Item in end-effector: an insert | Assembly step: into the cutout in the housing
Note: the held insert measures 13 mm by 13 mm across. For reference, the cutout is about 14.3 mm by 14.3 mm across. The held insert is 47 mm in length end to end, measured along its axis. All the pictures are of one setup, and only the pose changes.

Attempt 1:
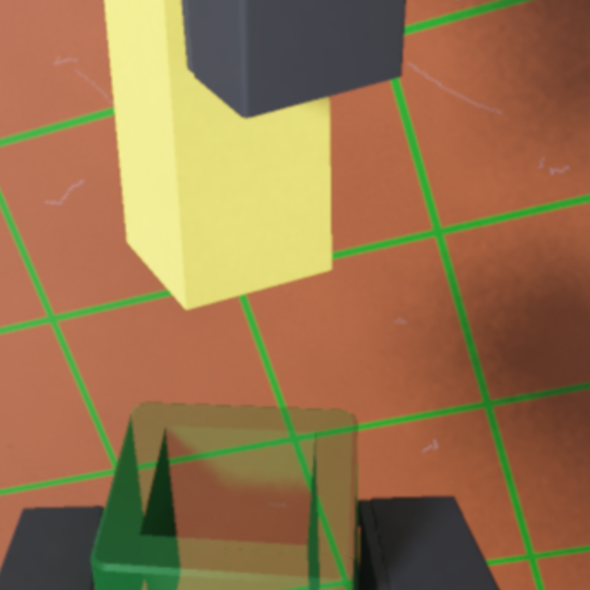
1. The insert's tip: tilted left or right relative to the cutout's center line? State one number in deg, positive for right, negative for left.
-1

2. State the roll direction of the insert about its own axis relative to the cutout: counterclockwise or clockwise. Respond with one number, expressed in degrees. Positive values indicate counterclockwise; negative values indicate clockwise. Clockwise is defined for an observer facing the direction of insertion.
32
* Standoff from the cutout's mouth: 21 mm

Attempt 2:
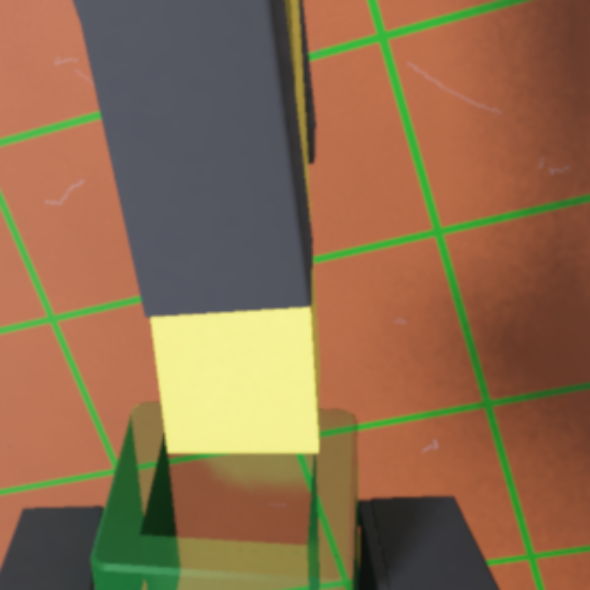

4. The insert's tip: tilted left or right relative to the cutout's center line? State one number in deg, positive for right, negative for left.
1

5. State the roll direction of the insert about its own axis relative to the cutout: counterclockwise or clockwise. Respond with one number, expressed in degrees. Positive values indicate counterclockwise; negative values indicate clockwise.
2
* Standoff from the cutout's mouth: 5 mm
